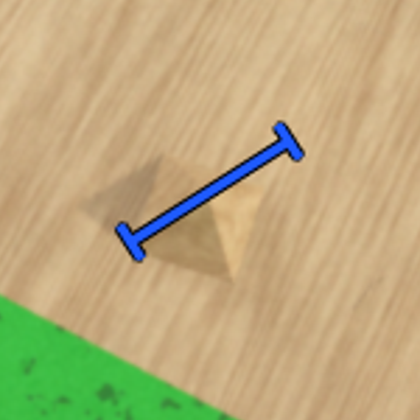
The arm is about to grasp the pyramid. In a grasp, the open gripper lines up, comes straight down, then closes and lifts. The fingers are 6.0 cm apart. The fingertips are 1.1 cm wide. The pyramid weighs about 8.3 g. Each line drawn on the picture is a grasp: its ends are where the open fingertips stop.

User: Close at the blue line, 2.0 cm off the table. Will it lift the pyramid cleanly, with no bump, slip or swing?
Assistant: No.
